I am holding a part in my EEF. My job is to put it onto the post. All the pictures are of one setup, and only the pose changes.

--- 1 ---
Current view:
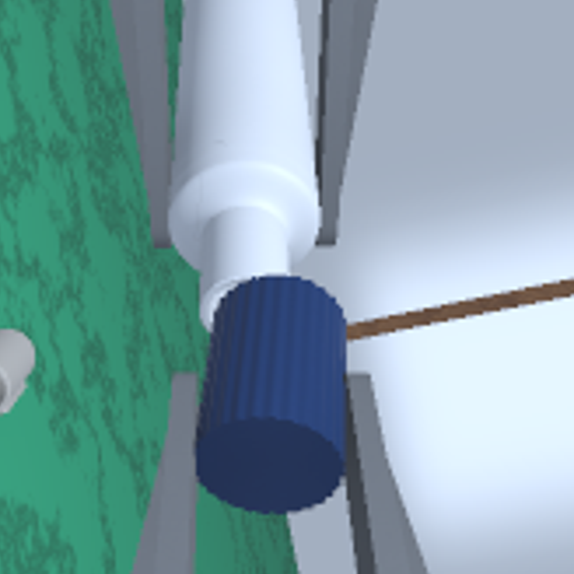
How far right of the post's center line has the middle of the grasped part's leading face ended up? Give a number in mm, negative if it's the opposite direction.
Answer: 5

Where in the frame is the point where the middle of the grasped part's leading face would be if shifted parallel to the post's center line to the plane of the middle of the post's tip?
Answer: [278, 313]

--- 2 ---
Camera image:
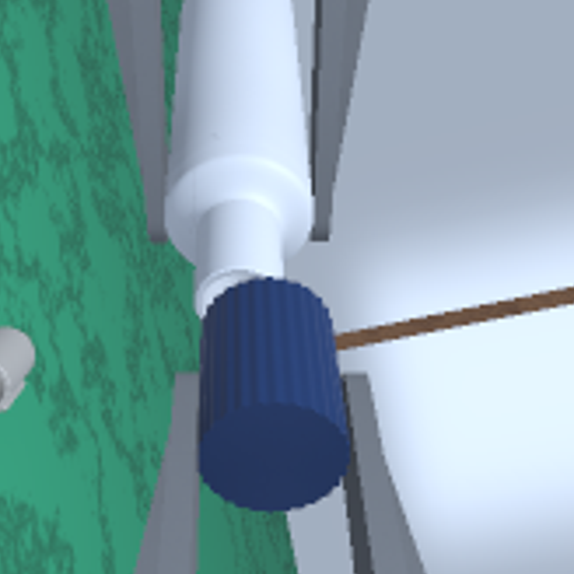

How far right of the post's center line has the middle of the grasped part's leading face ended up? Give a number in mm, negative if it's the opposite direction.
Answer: 4

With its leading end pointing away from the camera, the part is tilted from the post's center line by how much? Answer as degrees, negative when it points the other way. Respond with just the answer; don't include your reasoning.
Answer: 5

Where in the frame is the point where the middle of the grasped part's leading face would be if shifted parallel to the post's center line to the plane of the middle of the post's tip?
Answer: [265, 308]

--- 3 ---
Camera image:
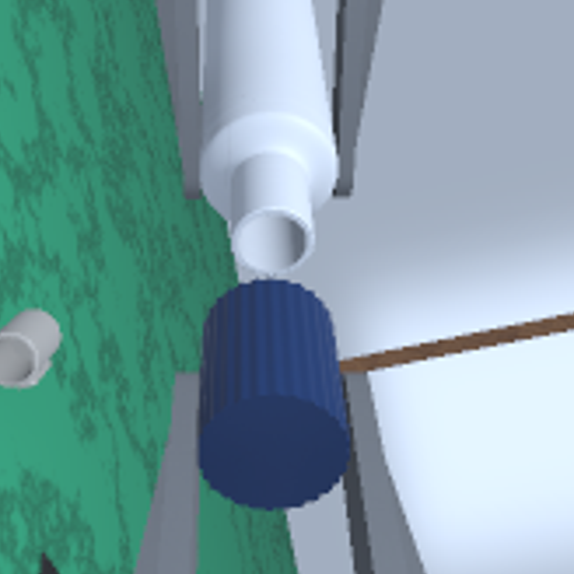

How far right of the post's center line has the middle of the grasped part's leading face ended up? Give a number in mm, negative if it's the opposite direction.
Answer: -2

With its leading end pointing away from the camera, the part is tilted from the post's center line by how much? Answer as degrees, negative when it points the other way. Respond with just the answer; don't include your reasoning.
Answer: 6

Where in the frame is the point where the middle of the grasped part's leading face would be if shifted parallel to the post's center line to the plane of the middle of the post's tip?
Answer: [263, 247]
